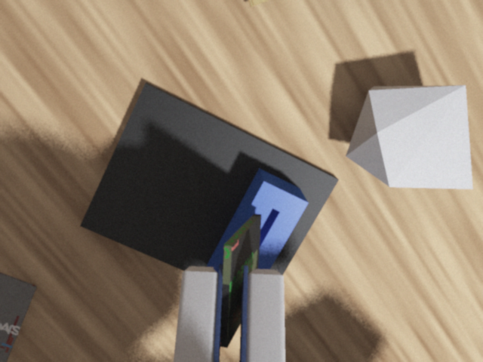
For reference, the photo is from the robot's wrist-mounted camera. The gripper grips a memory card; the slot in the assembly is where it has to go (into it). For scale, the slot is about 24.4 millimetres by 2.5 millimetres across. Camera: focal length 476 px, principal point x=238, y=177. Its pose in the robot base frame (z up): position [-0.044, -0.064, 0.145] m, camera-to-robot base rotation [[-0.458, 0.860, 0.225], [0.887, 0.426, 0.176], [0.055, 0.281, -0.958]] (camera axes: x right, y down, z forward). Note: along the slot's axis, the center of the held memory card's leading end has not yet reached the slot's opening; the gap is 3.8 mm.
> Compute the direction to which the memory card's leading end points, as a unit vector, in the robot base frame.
[-0.01, 0.32, -0.95]

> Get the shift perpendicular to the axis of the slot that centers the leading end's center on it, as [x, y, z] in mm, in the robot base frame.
[-1.4, 0.0, 0.0]

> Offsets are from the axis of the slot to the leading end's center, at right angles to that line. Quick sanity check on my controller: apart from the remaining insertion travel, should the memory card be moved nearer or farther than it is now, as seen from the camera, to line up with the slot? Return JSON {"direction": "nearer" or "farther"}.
{"direction": "nearer"}

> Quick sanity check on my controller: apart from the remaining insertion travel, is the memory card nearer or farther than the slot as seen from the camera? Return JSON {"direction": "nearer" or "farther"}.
{"direction": "farther"}

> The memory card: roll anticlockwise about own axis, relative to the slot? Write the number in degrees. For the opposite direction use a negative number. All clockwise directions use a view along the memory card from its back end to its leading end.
24.8

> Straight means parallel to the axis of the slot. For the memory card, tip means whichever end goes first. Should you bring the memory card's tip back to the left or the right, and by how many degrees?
The left, 15.1°

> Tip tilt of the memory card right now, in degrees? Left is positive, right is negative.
-15.1°

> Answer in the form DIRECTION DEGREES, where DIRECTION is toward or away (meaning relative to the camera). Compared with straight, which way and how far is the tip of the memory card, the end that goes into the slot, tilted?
away 11.5

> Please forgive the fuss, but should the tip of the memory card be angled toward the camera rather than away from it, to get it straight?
Yes
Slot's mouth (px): x=256, y=245
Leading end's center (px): x=255, y=254
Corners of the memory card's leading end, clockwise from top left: x=254, y=213, x=261, y=214, x=256, y=295, x=249, y=293
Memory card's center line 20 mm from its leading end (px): x=238, y=278
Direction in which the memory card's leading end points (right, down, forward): [0.24, -0.14, 0.96]
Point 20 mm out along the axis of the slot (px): x=263, y=278
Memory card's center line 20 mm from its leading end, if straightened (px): x=262, y=290
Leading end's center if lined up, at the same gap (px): x=257, y=250
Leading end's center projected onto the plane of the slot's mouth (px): x=254, y=249
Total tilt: 18.9 degrees
